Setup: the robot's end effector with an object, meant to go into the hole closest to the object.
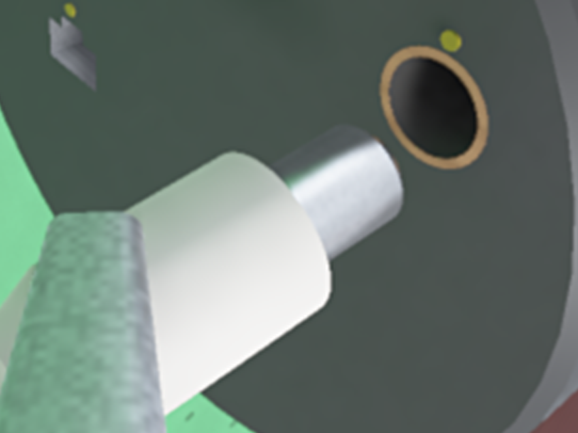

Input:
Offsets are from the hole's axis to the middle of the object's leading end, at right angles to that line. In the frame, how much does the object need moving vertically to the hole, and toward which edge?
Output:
1.9 mm, toward the top edge

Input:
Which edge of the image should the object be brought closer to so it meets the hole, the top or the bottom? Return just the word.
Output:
top

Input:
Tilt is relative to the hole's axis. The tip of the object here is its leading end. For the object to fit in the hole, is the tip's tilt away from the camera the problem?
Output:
No

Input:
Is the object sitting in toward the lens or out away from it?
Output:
out

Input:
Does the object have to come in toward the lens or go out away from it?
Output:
in
